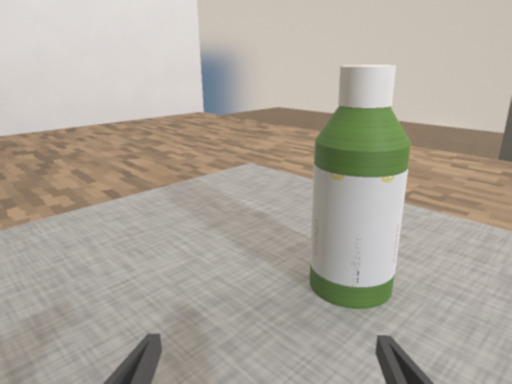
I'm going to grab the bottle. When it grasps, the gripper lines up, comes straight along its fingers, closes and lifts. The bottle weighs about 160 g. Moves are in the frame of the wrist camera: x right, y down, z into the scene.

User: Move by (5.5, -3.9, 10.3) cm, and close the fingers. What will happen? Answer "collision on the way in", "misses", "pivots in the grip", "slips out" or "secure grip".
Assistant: secure grip

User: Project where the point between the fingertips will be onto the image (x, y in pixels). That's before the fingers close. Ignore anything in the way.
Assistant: (357, 203)

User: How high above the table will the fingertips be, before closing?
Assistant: 5.8 cm
